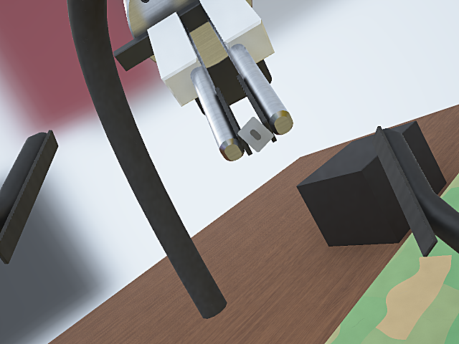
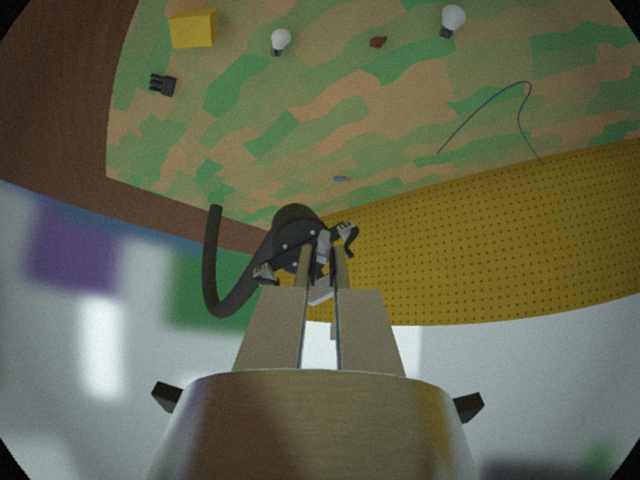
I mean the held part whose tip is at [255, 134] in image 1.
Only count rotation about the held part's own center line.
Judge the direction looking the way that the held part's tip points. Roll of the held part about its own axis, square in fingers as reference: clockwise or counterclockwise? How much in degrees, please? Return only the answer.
clockwise, 18°

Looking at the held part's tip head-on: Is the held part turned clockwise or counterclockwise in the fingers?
counterclockwise

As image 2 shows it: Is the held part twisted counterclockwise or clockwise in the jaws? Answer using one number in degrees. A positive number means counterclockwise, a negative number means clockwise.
-18

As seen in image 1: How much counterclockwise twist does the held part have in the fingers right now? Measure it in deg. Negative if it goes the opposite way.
18
